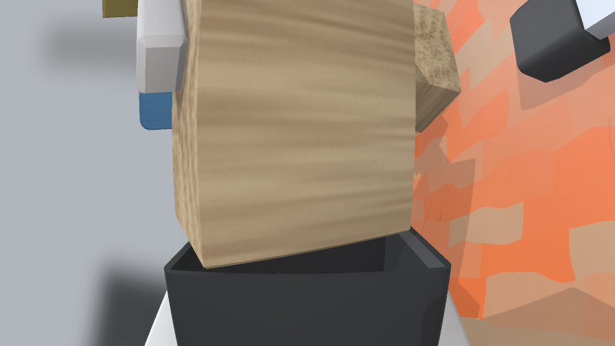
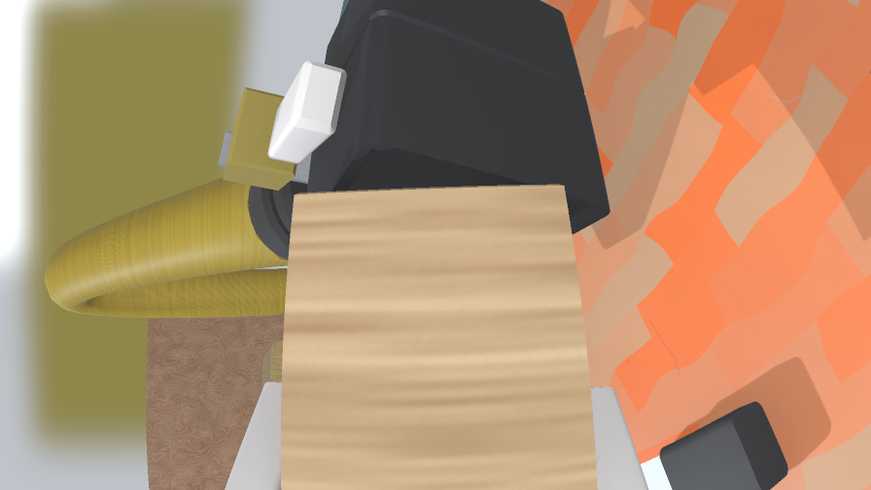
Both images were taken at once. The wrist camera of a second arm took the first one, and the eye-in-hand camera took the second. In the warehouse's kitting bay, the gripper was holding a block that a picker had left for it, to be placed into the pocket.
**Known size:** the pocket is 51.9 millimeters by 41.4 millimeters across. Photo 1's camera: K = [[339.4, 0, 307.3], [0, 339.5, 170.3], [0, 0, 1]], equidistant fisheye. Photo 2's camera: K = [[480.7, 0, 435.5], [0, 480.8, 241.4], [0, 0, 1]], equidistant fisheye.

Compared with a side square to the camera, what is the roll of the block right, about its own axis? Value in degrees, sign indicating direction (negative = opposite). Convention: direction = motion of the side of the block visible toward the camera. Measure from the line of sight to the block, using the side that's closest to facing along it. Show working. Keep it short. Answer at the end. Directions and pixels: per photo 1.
Across its leading end, its midline runs from x=189, y=237 to x=359, y=215
Square to the camera, that would run from x=191, y=225 to x=376, y=224
So it's rolled about 25° right
Answer: 25
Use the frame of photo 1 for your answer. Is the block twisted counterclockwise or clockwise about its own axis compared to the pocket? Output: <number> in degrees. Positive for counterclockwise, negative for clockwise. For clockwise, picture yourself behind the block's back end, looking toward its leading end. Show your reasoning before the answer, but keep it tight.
Across its leading end, its midline runs from x=189, y=237 to x=359, y=215
Matched to the pocket, that would run from x=192, y=223 to x=377, y=226
So it's rolled about 28° counterclockwise
Answer: 28
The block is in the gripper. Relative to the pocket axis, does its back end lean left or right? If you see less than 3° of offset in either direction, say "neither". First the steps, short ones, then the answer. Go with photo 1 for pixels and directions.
Leading end at x=283, y=226
50 mm back along its center line: x=285, y=30
If it were straight, that would be at x=282, y=30
The difference has a component of 2.9 px right
At about 3.96 px/mm, that's 2.9 / 3.96 = 0.7 mm
Its back end leans asin(0.7 / 50) = 1° that way, so its leading end points left
Answer: neither
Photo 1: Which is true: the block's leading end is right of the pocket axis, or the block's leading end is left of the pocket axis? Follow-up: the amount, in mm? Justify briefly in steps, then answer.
Leading end at x=283, y=226, pocket at x=307, y=237
Gap along the axis ≈ 2.4 mm
Pushed straight in, it lands at x=284, y=235
Its miss has a component of 22.9 px left
Scale that way ≈ 3.88 px/mm
Offset = 22.9 / 3.88 = 5.9 mm
Answer: left, 5.9 mm
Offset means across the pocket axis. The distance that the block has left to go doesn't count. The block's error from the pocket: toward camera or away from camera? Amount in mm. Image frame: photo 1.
Away from camera, 1.8 mm.
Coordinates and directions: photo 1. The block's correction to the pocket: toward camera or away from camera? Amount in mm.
Toward camera, 1.8 mm.
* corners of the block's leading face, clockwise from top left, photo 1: x=178, y=217, x=325, y=202, x=406, y=231, x=206, y=268
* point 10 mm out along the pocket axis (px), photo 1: x=306, y=198
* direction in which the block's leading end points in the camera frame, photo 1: [-0.01, 0.99, 0.12]
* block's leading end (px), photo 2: x=430, y=229
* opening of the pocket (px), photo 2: x=450, y=227
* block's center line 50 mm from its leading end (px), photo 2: x=438, y=465
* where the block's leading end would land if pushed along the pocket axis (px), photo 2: x=430, y=219
